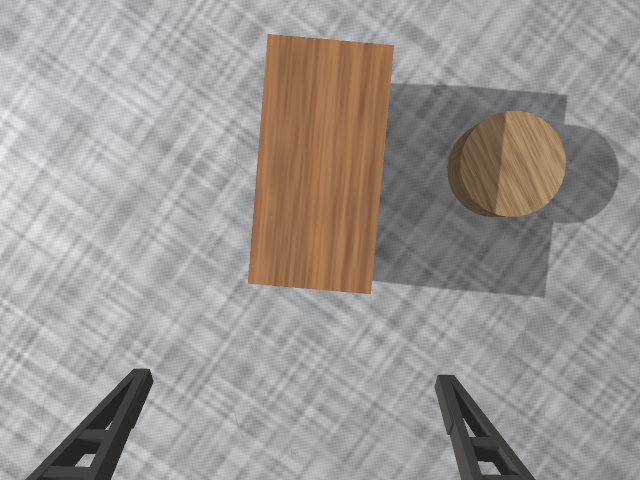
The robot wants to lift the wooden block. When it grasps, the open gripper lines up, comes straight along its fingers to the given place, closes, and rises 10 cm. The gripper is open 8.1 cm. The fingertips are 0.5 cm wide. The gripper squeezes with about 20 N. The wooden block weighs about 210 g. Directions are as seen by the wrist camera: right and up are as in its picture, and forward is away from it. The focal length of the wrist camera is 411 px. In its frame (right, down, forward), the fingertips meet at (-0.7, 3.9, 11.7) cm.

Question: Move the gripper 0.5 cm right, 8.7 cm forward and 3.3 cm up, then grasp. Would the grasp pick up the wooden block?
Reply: Yes.

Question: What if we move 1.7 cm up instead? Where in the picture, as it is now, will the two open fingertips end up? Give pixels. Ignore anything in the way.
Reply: (152, 314) and (435, 319)

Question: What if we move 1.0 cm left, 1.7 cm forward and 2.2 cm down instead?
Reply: (143, 426) and (391, 431)

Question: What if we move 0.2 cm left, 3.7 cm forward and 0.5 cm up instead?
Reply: (187, 329) and (403, 333)

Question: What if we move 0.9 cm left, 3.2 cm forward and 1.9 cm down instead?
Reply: (163, 399) and (386, 404)

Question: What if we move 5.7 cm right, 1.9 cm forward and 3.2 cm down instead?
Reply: (346, 451) and (591, 456)

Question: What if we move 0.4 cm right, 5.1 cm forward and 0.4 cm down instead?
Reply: (213, 344) and (411, 347)

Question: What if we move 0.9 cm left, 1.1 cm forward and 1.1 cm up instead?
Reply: (136, 327) and (395, 332)
